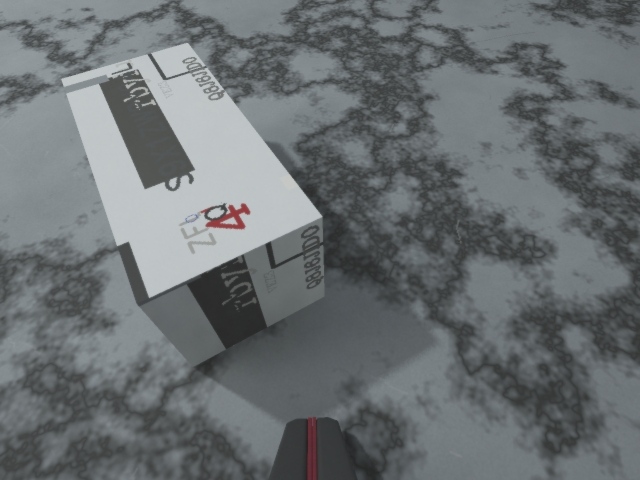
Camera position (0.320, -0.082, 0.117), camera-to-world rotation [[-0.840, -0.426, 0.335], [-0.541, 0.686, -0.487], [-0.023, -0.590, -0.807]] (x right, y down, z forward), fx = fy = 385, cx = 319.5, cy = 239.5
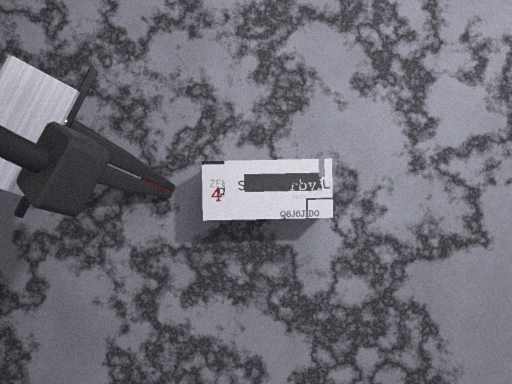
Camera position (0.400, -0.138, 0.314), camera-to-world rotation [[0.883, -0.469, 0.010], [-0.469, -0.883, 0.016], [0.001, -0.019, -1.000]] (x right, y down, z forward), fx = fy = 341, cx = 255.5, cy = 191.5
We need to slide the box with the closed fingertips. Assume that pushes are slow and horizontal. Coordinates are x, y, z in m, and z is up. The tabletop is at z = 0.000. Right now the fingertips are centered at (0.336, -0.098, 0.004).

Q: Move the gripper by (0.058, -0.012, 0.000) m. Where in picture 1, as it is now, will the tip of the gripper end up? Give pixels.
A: (189, 288)

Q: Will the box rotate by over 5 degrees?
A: Yes.
